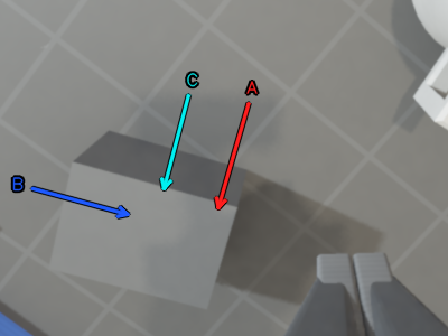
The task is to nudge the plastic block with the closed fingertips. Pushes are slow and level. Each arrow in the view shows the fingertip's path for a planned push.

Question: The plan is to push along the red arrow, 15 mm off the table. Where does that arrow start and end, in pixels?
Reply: From (248, 103) to (218, 207)

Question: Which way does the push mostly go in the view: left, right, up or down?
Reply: down

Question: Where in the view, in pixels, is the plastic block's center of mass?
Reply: (155, 215)

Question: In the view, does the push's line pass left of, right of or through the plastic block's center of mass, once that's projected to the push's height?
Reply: Right of it

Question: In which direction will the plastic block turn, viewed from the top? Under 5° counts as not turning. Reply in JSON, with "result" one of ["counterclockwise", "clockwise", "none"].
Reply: {"result": "clockwise"}
